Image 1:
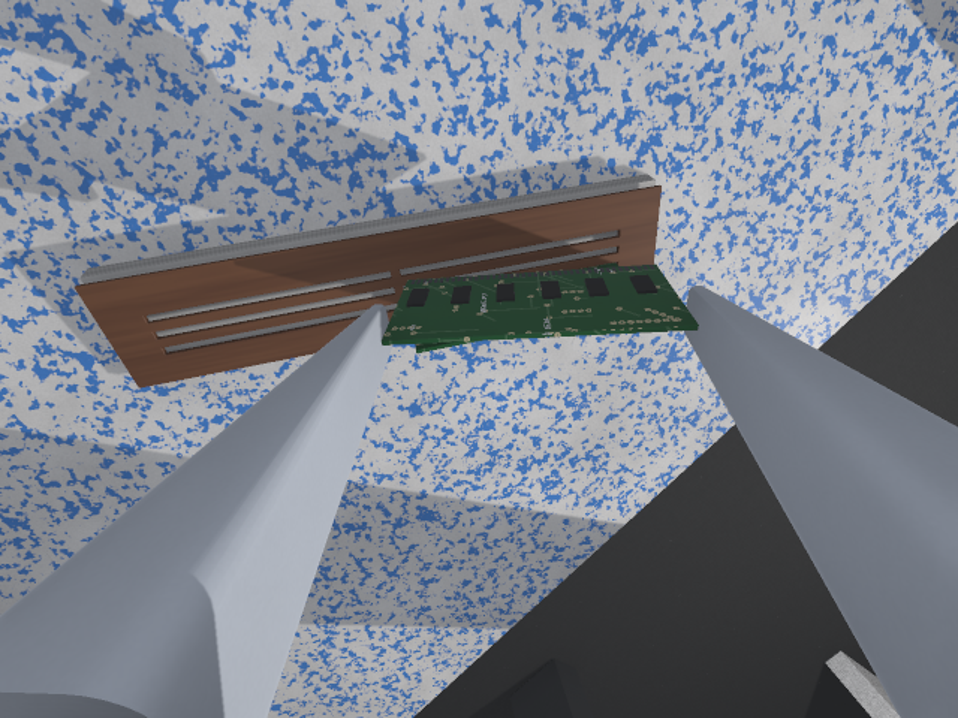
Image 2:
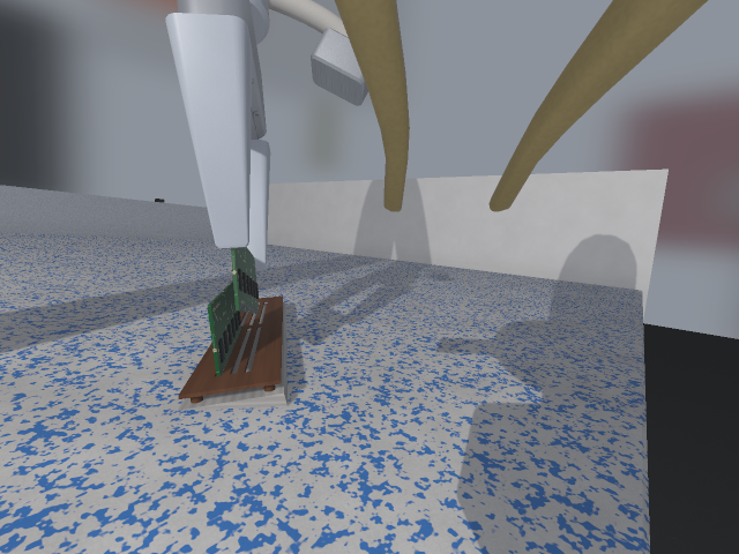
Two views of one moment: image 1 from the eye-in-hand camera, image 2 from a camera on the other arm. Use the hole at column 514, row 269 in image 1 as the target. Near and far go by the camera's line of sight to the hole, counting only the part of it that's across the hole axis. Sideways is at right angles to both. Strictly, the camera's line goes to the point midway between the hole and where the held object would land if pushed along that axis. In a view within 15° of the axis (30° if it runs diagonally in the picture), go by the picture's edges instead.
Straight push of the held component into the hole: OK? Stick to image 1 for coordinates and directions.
Not yet. Swing the held component's rear end 14° right, pivoting on its leading end. Move the held component 6 mm toward the bottom of the picture. Then push it straight in.
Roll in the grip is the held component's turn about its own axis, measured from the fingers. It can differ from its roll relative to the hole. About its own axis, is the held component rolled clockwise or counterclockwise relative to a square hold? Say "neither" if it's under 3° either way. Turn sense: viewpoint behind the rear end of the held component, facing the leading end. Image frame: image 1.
neither
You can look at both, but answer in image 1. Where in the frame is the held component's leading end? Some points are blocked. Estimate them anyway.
(528, 274)
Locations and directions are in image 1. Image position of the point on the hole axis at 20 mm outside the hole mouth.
(529, 290)
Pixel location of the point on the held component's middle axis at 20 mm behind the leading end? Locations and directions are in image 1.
(531, 301)
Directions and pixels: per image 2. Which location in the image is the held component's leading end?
(249, 312)
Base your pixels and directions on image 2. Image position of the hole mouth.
(243, 345)
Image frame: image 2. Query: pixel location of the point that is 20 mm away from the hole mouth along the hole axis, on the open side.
(239, 312)
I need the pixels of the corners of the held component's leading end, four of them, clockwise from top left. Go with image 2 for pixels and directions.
(236, 311), (239, 310), (259, 313), (256, 313)
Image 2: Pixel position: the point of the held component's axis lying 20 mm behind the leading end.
(247, 278)
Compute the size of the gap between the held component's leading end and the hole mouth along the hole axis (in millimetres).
19
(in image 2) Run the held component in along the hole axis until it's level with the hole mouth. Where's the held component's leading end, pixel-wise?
(253, 344)
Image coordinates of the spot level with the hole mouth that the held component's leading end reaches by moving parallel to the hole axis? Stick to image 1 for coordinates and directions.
(513, 254)
